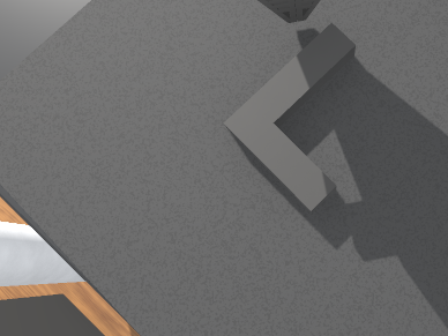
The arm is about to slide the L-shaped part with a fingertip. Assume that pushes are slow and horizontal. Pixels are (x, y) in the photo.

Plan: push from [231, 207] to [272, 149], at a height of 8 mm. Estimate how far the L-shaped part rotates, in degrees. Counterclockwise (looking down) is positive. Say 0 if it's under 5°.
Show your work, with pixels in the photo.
In the photo, it goes mostly up.
The center of mass is at [291, 117].
The push's line passes through the center of mass.
Pushing up, through the center of mass, slides it with almost no turn.
Answer: 0
